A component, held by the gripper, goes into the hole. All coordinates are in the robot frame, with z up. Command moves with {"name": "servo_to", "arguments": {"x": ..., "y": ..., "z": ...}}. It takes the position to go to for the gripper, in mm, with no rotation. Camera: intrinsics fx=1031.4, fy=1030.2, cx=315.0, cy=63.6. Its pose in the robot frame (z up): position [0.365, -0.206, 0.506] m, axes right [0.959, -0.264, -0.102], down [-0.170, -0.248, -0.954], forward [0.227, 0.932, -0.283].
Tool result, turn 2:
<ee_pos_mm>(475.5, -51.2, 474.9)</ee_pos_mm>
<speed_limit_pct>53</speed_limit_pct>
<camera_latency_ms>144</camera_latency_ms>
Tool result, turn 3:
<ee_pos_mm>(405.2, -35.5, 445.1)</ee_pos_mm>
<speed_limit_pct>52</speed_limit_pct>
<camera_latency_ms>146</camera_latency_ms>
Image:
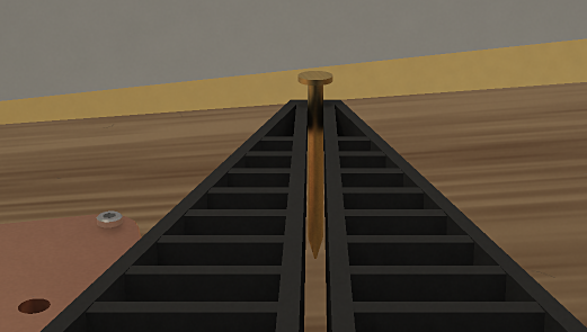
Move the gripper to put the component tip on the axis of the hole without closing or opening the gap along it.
{"name": "servo_to", "arguments": {"x": 355.5, "y": -37.4, "z": 450.4}}
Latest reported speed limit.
52%
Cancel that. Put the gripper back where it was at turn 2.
{"name": "servo_to", "arguments": {"x": 475.5, "y": -51.2, "z": 474.9}}
